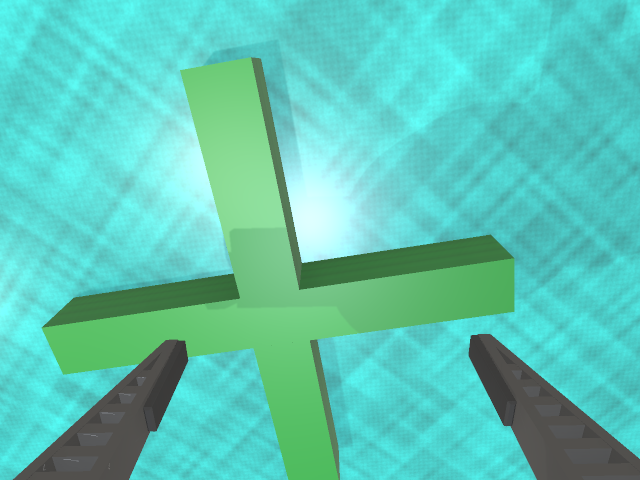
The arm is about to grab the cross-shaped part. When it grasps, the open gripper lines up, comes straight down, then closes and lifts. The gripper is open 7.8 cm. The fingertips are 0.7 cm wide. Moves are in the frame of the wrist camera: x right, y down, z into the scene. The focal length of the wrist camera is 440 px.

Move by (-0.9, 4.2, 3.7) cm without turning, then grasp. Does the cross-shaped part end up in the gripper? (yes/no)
no
